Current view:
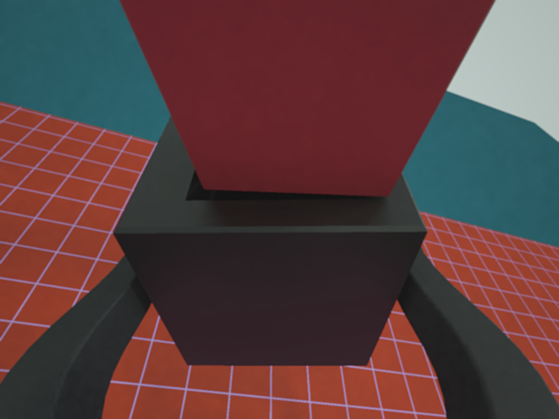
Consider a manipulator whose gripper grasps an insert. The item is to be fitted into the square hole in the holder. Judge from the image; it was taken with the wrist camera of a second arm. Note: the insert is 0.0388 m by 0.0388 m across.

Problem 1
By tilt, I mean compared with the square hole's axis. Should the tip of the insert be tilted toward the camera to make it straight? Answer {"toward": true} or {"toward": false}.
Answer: {"toward": true}
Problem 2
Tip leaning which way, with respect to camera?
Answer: Away from the camera.
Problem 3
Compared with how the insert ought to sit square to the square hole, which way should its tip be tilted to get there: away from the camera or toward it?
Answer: Toward it
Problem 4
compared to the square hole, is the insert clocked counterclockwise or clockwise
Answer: clockwise
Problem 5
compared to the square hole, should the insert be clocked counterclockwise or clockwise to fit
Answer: counterclockwise
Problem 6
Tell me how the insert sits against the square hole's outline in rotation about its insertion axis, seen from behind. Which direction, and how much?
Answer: Clockwise, 3 degrees
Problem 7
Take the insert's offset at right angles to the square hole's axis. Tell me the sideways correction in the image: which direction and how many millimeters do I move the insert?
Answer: Left, 4.8 mm
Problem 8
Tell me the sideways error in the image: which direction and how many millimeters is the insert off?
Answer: Right, 4.8 mm
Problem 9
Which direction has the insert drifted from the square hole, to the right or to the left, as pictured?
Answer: It has drifted to the right.
